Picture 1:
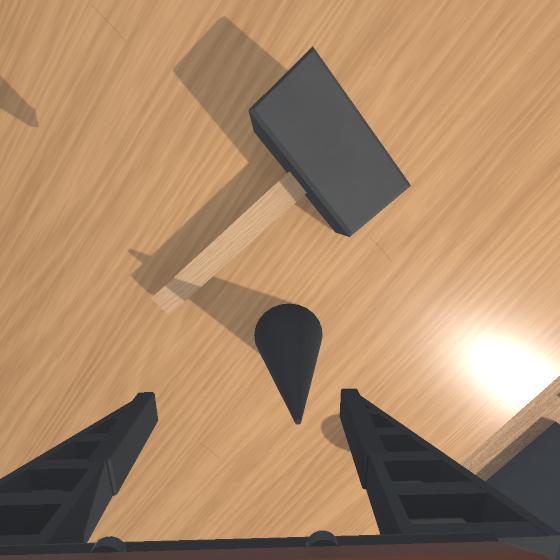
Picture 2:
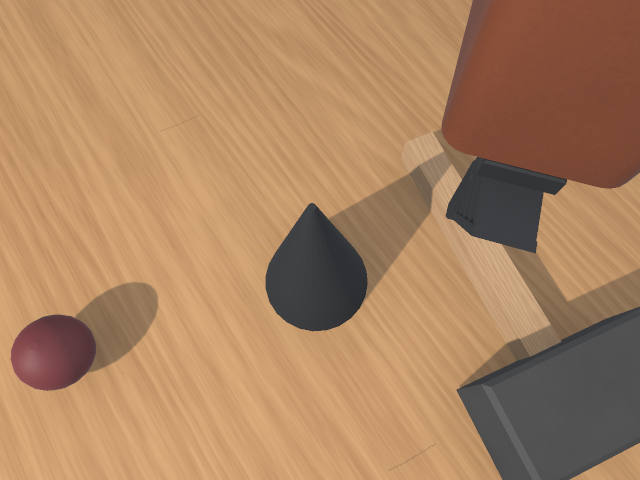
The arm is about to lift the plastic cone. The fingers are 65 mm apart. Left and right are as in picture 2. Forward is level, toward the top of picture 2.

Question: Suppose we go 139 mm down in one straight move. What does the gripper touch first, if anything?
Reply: Nothing
